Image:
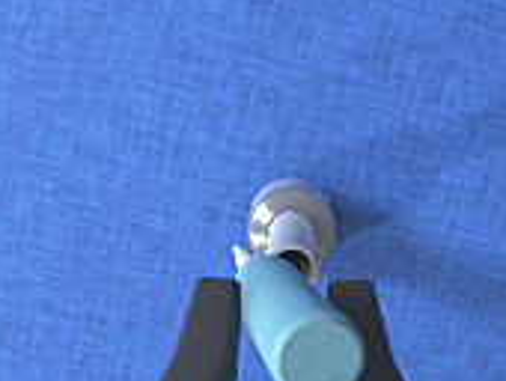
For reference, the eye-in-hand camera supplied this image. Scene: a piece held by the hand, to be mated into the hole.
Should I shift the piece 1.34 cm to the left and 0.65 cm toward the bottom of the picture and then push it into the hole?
No. That move goes the wrong way. Swing the piece's rear end 10° to the left and 3° toward the bottom of the picture, pivoting on its tip. Shift the piece 1.34 cm to the right and 0.65 cm toward the bottom of the picture. Then push it straight in.

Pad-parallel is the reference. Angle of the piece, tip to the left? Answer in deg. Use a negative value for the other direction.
10

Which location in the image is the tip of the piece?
(236, 248)

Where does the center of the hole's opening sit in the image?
(292, 270)

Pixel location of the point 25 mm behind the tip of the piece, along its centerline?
(250, 267)

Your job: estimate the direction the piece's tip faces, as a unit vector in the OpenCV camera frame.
[-0.19, -0.14, 0.97]

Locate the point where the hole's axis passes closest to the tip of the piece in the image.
(292, 274)

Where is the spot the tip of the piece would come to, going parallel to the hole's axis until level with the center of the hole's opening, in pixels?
(237, 245)
